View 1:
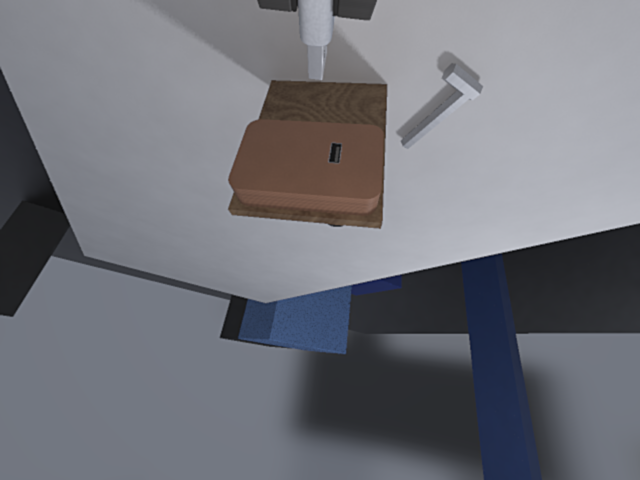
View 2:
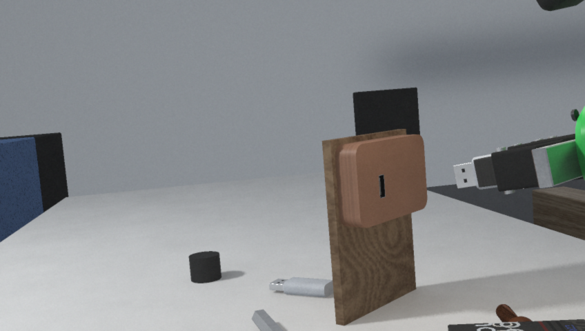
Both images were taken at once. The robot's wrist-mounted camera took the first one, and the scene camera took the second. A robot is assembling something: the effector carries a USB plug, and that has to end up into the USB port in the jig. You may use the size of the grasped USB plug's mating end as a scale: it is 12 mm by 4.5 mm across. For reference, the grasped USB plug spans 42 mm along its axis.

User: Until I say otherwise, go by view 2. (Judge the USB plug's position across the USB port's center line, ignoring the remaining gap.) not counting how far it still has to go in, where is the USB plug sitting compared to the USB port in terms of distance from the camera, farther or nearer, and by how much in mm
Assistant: farther, 4.2 mm
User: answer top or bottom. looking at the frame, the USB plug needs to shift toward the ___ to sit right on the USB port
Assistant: bottom
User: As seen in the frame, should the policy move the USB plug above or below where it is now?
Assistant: Below
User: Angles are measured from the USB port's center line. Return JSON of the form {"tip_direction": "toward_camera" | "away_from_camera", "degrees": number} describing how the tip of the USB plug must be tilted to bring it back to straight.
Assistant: {"tip_direction": "toward_camera", "degrees": 7}
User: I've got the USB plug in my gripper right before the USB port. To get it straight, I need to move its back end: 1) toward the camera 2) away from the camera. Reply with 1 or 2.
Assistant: 2
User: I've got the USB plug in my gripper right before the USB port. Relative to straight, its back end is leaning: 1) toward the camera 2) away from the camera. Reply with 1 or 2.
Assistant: 1
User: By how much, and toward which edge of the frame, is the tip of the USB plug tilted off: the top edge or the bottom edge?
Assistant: 8° toward the bottom edge
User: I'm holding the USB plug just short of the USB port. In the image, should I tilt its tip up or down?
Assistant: Up
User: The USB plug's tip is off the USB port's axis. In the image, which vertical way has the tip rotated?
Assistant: Down
